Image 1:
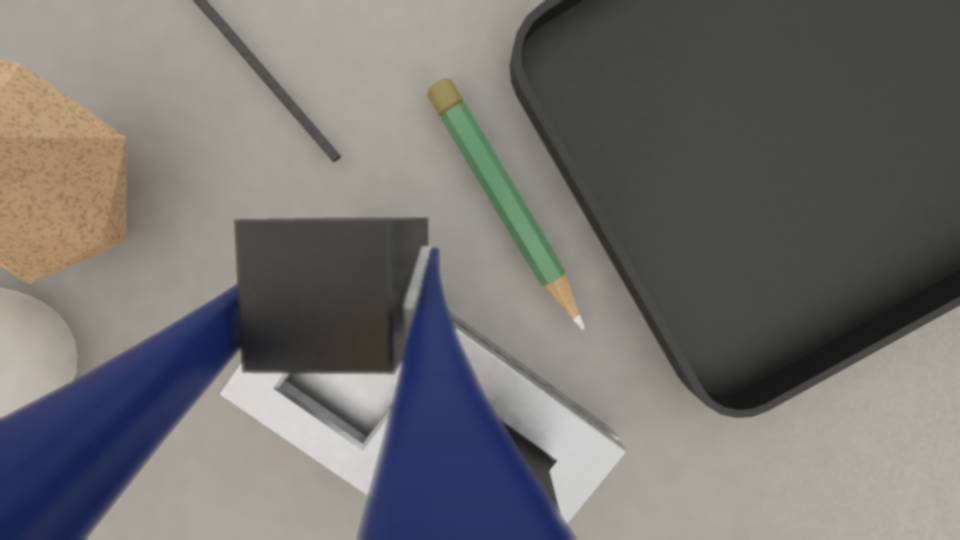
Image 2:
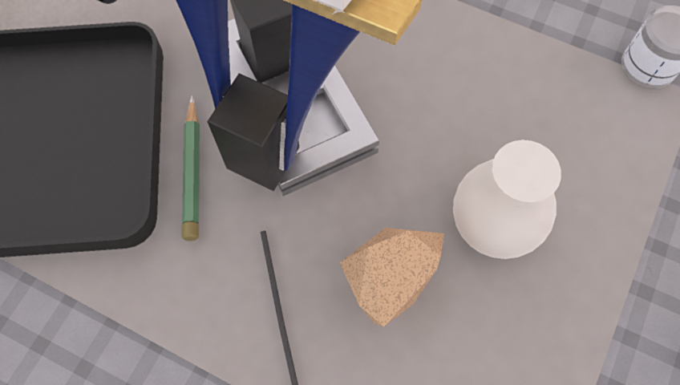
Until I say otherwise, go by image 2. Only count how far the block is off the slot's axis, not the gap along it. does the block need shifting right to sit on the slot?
yes
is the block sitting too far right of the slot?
no
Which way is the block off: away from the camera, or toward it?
toward
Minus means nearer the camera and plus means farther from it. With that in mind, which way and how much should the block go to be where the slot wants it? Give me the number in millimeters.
+19.9 mm
